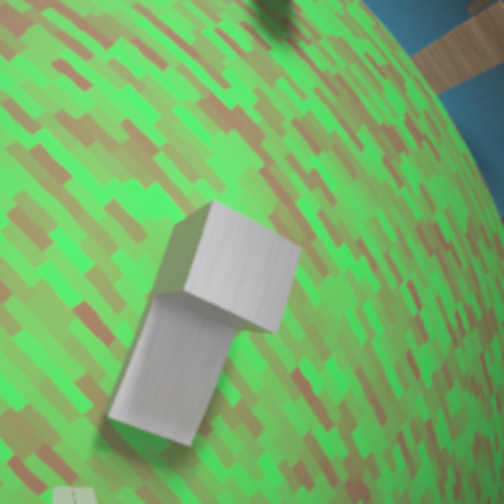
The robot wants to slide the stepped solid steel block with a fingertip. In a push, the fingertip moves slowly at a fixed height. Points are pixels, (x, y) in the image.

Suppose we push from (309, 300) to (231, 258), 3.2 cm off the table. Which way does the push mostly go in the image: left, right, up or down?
left

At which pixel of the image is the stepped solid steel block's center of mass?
(207, 302)

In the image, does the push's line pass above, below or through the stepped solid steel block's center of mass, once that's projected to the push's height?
Above it

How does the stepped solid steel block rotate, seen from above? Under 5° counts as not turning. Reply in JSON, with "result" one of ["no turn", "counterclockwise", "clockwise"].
{"result": "counterclockwise"}
